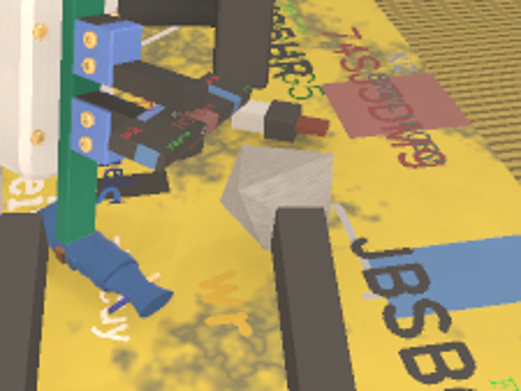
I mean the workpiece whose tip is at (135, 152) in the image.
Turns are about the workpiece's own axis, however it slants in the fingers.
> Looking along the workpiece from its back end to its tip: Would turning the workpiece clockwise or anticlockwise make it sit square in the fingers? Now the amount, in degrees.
clockwise, 10.9°
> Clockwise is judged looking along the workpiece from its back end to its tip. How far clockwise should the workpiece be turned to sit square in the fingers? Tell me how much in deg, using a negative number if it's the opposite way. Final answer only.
10.9
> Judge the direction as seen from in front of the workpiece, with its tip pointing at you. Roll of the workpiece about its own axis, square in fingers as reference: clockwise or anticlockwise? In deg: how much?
clockwise, 10.9°
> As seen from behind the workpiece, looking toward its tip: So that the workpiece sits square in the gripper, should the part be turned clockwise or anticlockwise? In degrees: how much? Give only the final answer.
clockwise, 10.9°
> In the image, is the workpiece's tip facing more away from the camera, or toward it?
toward
